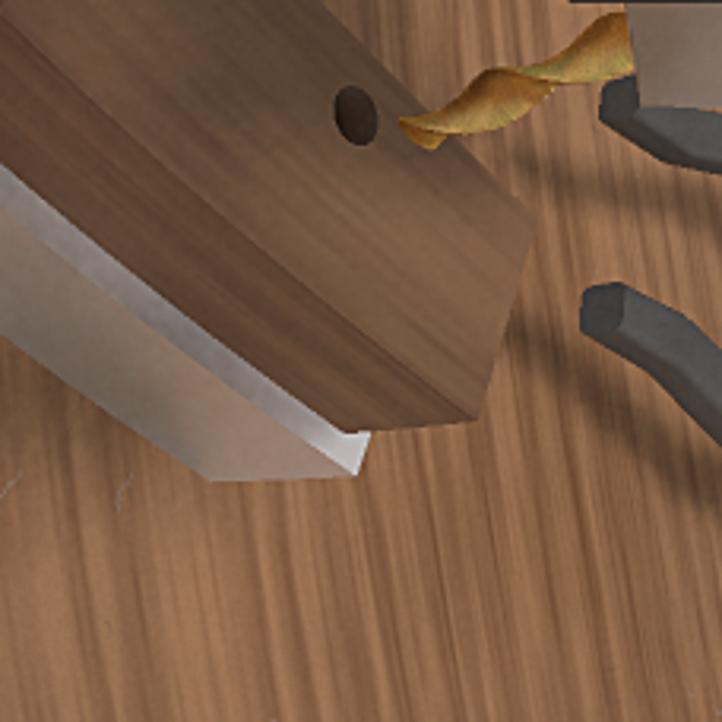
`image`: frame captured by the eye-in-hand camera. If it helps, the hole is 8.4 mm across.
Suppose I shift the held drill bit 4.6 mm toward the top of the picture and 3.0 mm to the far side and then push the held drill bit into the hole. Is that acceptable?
No. Tilt the held drill bit's tail end 6° toward the bottom of the picture and 4° to the near side, pivoting on its leading end. Then make that move, and push it straight in.
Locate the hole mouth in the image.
[356, 115]
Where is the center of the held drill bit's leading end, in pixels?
[417, 133]
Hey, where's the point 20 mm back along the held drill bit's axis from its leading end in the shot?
[537, 78]
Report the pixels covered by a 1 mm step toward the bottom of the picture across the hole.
7.4
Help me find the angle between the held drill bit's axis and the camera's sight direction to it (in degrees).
52
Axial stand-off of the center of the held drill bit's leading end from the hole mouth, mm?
12.5 mm
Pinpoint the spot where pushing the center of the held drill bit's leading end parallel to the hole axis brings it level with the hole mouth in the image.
[351, 153]
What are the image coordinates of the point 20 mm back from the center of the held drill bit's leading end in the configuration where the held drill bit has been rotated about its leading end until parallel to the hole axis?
[536, 97]
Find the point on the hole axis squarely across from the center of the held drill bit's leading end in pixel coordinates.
[421, 94]
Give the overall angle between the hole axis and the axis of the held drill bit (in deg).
7
